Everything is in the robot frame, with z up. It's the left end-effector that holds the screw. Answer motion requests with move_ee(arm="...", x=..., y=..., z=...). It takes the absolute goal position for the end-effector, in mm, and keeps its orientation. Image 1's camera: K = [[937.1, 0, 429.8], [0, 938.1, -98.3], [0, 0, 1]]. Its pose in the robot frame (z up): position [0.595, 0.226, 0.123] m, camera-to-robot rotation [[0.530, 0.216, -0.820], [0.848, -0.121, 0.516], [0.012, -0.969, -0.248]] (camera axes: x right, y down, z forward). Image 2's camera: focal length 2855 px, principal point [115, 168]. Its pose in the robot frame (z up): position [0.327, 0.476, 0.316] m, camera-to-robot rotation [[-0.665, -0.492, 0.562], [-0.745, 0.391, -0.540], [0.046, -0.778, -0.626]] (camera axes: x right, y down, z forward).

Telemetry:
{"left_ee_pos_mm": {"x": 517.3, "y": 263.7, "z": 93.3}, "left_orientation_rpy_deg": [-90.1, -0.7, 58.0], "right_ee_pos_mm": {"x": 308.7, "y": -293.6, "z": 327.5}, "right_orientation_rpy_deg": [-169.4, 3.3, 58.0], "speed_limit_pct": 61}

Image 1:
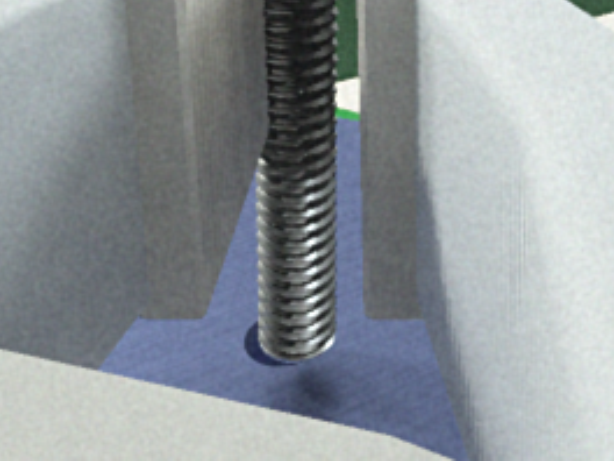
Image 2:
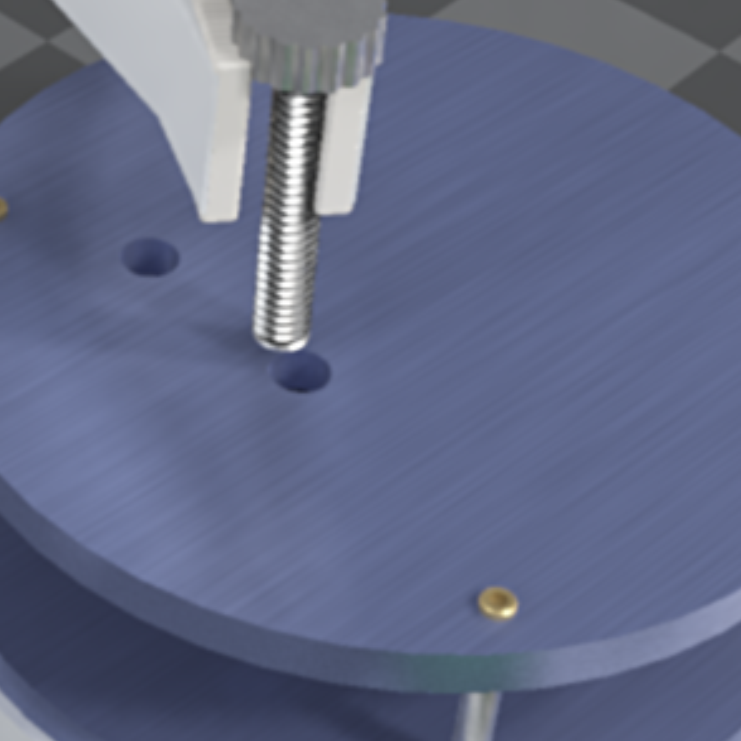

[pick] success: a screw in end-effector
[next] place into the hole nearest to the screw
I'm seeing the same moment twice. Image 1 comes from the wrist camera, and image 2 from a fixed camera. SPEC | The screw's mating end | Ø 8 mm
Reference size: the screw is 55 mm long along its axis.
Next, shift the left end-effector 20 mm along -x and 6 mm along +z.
move_ee(arm="left", x=497.3, y=263.7, z=99.3)

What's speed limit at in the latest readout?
61%
